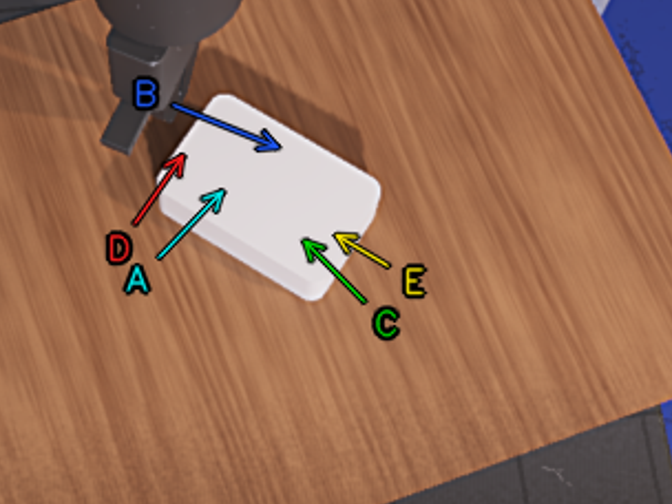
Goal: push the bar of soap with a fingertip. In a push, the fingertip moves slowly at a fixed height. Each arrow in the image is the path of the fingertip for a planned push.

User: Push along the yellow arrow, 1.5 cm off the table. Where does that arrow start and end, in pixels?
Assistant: From (387, 265) to (336, 235)

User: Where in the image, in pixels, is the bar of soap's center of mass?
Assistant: (267, 196)

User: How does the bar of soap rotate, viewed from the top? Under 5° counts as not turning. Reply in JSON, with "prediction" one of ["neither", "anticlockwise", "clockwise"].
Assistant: {"prediction": "neither"}
